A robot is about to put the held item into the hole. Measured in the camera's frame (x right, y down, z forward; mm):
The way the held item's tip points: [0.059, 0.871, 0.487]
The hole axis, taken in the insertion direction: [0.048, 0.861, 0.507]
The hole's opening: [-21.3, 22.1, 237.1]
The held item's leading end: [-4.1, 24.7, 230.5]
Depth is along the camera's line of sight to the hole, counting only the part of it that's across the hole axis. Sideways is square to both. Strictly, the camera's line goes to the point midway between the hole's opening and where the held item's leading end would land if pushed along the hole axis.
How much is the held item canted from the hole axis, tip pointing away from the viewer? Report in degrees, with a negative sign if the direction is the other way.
-1

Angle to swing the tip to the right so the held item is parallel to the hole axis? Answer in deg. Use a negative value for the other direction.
0

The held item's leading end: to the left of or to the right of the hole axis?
Right

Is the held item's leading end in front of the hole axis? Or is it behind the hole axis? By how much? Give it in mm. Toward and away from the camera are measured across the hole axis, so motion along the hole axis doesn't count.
8.7 mm in front
